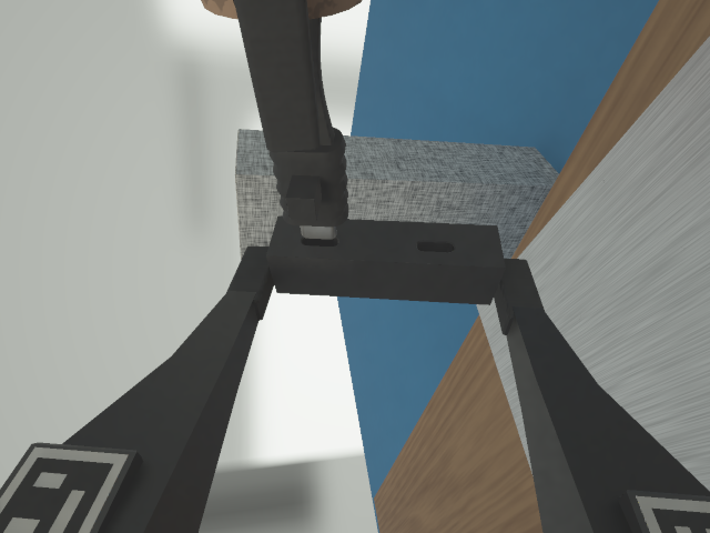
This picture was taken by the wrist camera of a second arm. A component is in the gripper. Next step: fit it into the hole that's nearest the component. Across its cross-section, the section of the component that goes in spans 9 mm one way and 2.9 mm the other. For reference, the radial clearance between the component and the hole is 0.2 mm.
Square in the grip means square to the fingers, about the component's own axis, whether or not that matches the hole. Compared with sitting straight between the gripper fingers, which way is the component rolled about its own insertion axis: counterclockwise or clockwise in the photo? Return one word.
clockwise
